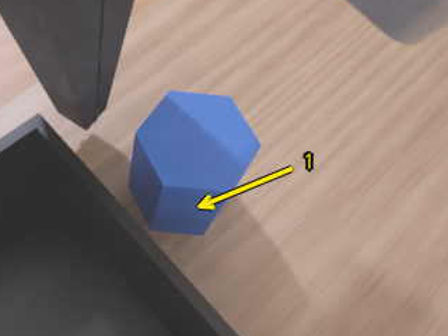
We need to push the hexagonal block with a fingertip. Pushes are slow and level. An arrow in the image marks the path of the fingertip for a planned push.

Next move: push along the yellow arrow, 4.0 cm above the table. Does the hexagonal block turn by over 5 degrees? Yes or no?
Yes
